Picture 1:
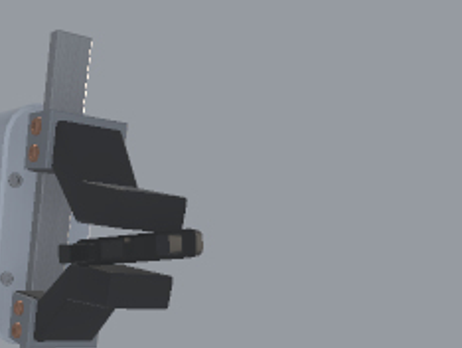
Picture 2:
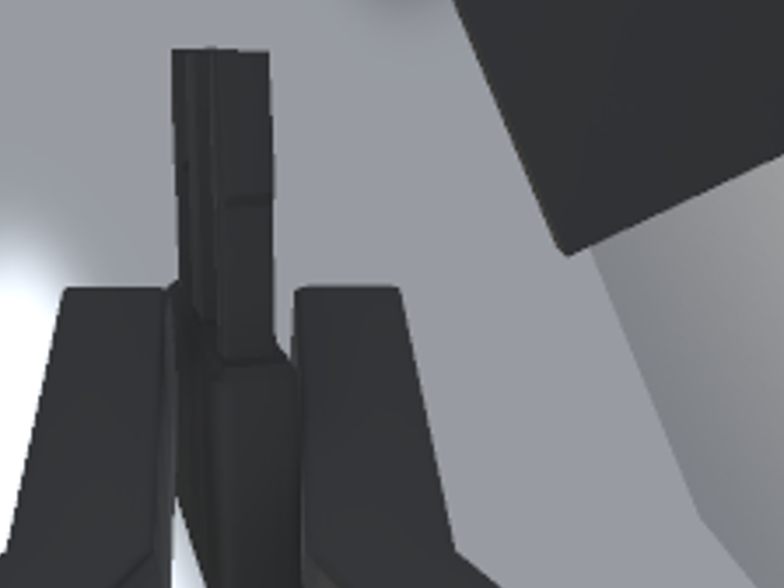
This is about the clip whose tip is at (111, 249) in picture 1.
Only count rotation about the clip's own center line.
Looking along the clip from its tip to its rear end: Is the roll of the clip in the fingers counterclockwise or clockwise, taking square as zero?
counterclockwise
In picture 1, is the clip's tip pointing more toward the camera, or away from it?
toward
